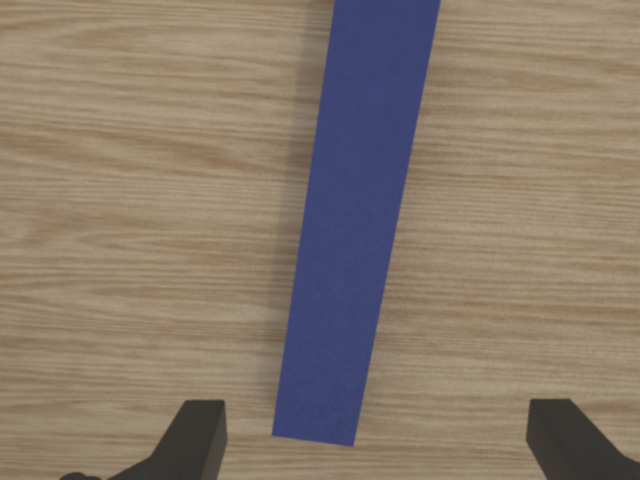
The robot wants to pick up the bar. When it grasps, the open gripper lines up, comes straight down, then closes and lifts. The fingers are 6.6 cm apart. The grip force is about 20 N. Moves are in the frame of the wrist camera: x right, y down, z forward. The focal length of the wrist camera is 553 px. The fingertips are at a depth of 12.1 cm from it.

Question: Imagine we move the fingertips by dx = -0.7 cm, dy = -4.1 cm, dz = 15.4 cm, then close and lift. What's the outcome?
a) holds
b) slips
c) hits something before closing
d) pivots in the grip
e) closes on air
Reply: a

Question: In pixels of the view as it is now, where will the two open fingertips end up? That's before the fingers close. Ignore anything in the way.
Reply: (264, 237) and (397, 236)

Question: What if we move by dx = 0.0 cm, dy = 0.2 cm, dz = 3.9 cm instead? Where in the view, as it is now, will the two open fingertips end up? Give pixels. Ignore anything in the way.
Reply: (249, 384) and (477, 383)

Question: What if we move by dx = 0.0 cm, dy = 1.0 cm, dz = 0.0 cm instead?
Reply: (226, 467) and (527, 467)

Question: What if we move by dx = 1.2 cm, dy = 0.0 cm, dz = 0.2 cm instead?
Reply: (283, 418) and (579, 417)

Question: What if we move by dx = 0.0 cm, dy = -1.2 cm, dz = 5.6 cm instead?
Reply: (256, 327) and (461, 326)
